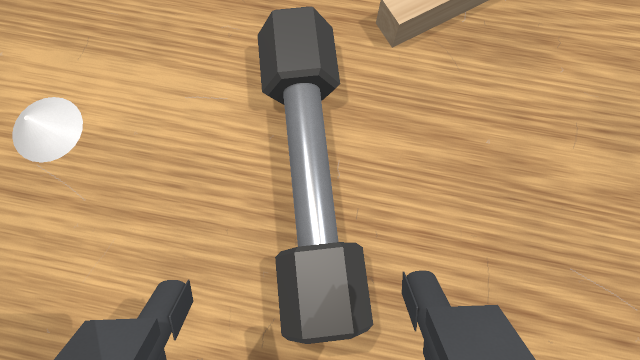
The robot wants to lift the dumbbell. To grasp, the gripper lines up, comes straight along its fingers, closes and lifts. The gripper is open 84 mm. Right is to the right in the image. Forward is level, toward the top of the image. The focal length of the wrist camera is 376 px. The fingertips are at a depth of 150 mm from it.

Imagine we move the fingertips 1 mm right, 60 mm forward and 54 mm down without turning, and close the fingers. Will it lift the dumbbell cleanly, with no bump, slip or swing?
No.

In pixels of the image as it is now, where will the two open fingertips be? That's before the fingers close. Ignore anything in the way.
(233, 178) and (379, 173)

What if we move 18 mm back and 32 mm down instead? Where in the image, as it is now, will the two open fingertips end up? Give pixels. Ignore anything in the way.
(211, 326) and (390, 320)

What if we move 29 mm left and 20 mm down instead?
(141, 288) and (327, 281)

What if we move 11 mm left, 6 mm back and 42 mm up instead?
(101, 318) and (394, 306)

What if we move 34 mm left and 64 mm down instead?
(169, 286) and (318, 280)
